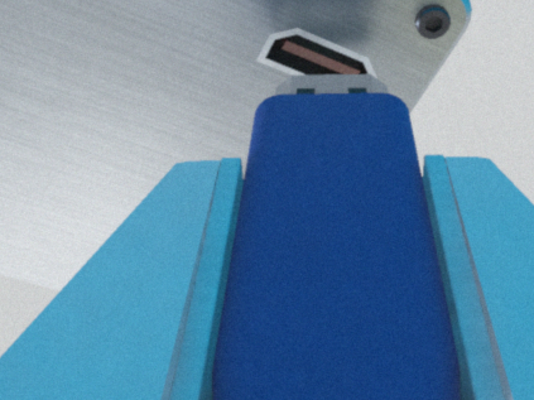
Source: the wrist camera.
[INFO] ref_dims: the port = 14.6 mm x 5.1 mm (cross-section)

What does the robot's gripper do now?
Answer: Swing the held HDMI connector's back end 3.4° to the right and 2.4° further from the camera, pivoting on its tip. Roll it 28.1° clockwise, as seen from its back end. Move the held HDMI connector 1 mm to the left. Then slide it straight in.
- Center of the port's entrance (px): [321, 63]
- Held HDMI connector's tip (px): [331, 89]
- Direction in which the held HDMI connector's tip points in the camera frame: [-0.01, -0.49, 0.87]
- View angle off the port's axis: 30.0°
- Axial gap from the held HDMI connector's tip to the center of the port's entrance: 7 mm
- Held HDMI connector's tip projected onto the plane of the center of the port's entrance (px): [327, 61]
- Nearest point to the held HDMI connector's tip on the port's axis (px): [325, 91]
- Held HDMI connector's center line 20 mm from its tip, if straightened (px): [345, 192]
